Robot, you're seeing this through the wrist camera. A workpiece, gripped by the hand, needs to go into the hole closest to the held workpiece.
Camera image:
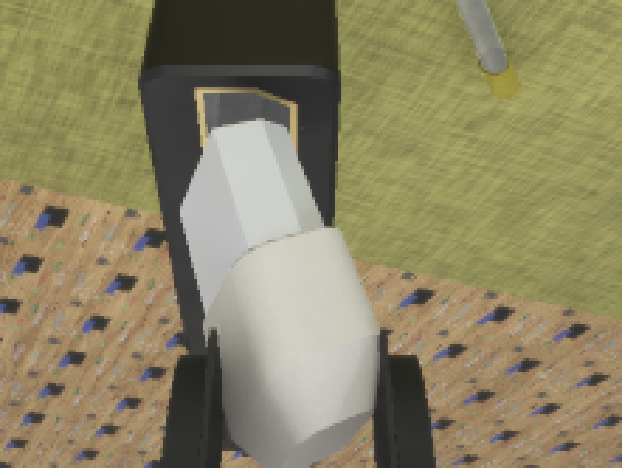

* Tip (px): (234, 162)
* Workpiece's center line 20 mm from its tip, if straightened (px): (224, 298)
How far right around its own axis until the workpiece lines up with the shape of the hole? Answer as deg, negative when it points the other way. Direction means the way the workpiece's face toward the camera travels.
-17
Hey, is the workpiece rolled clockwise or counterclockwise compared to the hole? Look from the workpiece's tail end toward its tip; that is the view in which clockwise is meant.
Clockwise
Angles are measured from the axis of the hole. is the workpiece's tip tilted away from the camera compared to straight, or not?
no
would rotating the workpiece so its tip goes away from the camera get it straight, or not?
yes
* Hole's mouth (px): (248, 136)
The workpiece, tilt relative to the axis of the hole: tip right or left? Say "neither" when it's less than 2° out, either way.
Left
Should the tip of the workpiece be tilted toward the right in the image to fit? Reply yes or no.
yes
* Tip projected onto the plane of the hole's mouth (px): (236, 130)
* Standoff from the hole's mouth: 6 mm
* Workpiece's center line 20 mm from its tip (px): (275, 293)
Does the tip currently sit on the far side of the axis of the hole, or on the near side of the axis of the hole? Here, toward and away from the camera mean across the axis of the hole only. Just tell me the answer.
Near side
